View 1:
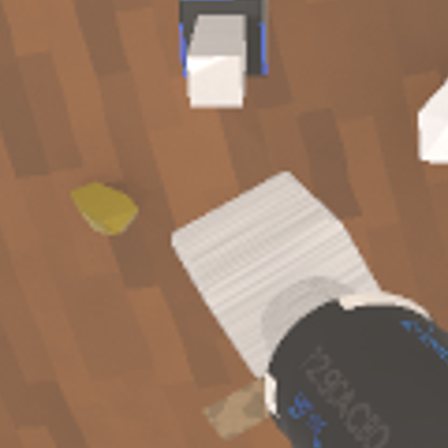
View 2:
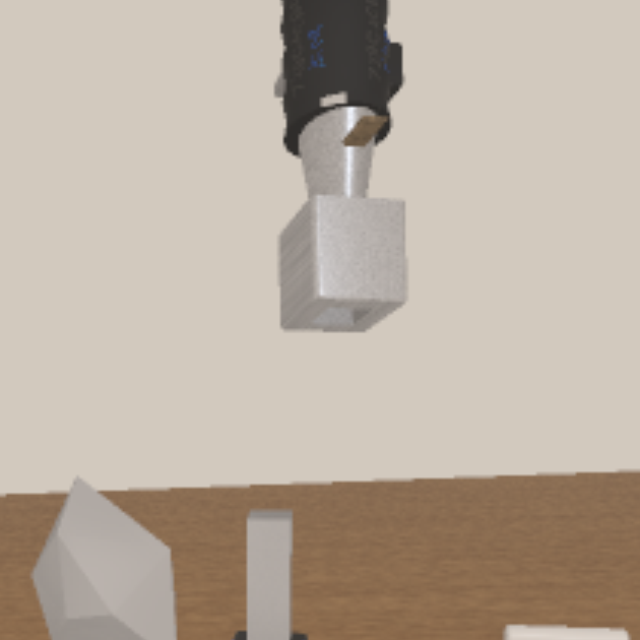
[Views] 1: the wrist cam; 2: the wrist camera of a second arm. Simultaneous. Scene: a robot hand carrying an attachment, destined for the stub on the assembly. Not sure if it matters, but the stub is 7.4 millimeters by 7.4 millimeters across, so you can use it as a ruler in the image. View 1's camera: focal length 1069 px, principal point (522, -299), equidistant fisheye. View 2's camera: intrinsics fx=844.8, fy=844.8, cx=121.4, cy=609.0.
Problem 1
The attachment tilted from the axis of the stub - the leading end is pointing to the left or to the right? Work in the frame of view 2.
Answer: Right
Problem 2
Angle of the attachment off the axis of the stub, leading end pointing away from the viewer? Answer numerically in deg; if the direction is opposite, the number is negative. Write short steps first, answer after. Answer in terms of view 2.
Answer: If it were straight, the attachment would be seen about 91° from end-on
It's seen about 108° from end-on
Its back end leans 108 - 91 = 17° away from the viewer, so its leading end points toward the viewer
Answer: -17
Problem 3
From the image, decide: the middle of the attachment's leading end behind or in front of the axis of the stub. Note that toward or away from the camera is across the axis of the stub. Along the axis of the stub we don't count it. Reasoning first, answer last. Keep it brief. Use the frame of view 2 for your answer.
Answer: View 2: leading end at (341, 316), stub at (269, 515)
View 1: leading end at (259, 255), stub at (214, 82)
Let g be the gap along the axis, d the offset away from view 2's camera, and s the offset to the right in view 2
s ≈ 11.0 mm
In view 2 it looks 32.3 mm out along the axis: 0.98 g + 0.2 d - 0.01 s = 32.3
In view 1 it looks 7.8 mm across the axis (right is positive): 0.97 d + 0.23 s = 7.8
Solving: g = 32.0 mm, d = 5.4 mm
Answer: Behind
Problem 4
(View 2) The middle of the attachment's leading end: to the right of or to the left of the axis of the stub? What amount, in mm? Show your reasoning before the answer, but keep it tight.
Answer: Leading end at (341, 316), stub at (269, 515)
Gap along the axis ≈ 32.0 mm
Pushed straight on, it lands at (334, 509)
Its miss has a component of 64.9 px to the right
Scale that way ≈ 5.87 px/mm
Offset = 64.9 / 5.87 = 11.1 mm
Answer: 11.1 mm right
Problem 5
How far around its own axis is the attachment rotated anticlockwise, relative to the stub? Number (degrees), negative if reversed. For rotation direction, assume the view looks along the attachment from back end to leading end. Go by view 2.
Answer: 23
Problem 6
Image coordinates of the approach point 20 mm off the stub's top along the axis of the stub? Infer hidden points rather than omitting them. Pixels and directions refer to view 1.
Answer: (207, 132)
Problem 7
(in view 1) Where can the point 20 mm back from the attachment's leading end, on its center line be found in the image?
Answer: (320, 331)
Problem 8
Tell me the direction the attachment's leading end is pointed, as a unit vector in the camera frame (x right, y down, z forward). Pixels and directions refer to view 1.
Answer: [-0.50, 0.09, 0.86]
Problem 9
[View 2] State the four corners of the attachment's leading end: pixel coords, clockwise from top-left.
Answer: (278, 330), (314, 297), (410, 301), (364, 333)
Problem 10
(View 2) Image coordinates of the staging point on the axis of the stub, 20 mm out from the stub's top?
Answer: (271, 396)
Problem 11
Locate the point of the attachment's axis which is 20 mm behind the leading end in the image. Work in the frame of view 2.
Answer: (338, 194)
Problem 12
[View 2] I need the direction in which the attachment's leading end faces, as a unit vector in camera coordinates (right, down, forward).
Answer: [0.03, 1.00, 0.01]
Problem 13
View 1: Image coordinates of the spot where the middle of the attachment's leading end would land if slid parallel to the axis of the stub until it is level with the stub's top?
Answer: (260, 154)
